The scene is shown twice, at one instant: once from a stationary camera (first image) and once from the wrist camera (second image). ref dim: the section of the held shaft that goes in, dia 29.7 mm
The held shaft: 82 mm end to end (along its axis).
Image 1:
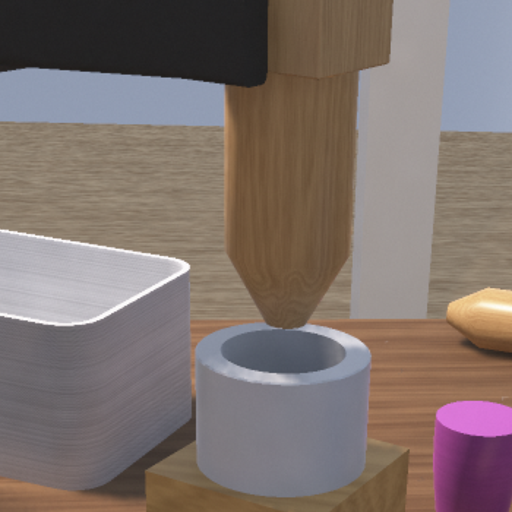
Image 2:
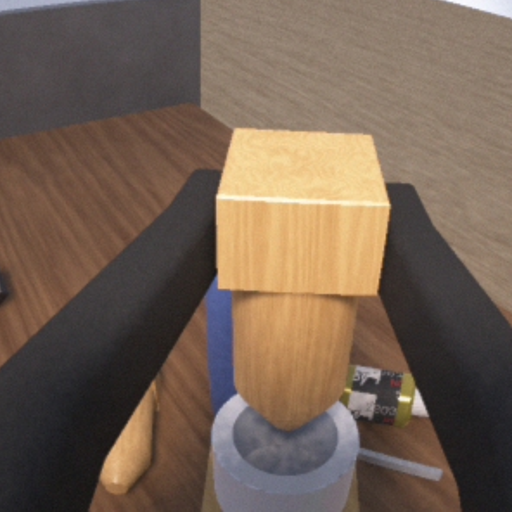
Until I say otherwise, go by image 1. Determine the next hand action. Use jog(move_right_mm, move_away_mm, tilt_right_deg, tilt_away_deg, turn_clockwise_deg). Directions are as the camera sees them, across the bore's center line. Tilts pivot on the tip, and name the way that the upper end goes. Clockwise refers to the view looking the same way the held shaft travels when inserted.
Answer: jog(-0.4, 0.3, 0, 0, 0)
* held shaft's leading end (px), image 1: (285, 322)
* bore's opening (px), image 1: (283, 350)
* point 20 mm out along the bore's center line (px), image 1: (285, 271)
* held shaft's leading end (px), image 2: (287, 417)
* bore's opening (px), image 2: (285, 433)
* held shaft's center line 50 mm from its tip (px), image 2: (295, 283)
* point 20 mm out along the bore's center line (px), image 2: (288, 390)
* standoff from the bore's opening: 7 mm
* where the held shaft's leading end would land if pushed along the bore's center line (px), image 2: (285, 432)
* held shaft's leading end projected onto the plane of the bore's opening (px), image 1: (285, 351)
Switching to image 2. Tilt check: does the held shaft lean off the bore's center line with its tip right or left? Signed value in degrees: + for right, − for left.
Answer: 0
